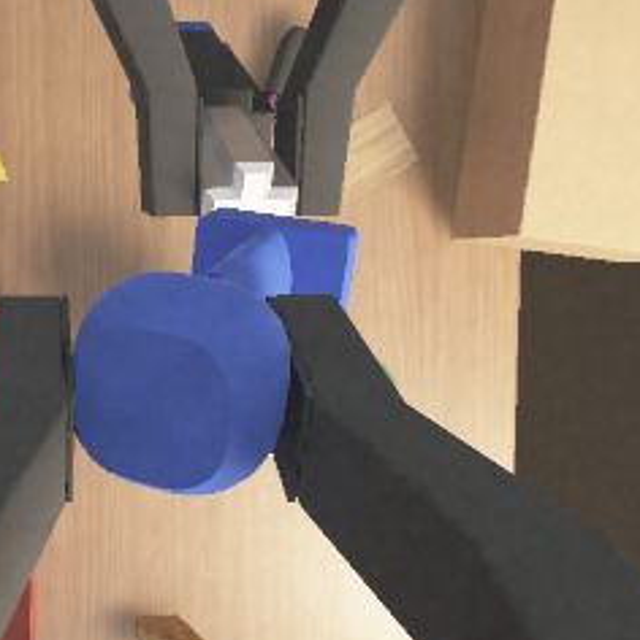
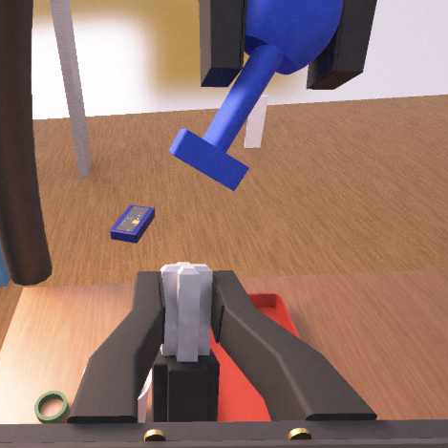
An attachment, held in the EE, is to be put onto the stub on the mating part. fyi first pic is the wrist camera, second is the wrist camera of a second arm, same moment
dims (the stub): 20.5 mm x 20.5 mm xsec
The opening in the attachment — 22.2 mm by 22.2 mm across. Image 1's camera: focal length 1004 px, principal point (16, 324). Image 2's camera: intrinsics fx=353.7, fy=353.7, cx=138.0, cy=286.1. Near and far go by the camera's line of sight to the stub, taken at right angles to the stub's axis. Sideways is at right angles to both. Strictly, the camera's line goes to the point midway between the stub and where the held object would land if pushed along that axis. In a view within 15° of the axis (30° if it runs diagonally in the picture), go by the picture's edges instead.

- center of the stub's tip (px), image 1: (251, 209)
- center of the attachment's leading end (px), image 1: (275, 285)
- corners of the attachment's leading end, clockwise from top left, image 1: (213, 204), (361, 226), (338, 367), (198, 338)
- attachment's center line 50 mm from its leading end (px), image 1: (186, 372)
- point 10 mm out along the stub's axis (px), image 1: (261, 229)
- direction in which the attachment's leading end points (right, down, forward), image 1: [0.47, -0.28, 0.84]
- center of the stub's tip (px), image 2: (186, 265)
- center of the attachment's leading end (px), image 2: (199, 169)
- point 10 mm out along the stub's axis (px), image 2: (186, 241)
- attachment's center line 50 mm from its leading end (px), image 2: (279, 34)
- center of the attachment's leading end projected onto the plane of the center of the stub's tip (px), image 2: (196, 265)
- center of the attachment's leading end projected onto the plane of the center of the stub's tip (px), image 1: (233, 201)
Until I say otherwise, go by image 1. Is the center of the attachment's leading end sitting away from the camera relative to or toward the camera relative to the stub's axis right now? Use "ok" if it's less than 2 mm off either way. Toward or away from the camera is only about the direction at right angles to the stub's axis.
toward
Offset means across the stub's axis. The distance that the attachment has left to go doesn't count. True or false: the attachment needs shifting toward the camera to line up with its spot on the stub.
False
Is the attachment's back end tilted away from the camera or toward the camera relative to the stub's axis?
toward
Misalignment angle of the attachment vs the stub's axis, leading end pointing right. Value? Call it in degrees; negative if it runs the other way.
19
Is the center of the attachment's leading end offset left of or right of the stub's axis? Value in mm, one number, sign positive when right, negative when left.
-2.5
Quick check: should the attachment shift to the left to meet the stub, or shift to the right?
It should shift to the right.
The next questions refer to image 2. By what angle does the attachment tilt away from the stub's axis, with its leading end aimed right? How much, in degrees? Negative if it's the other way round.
-30
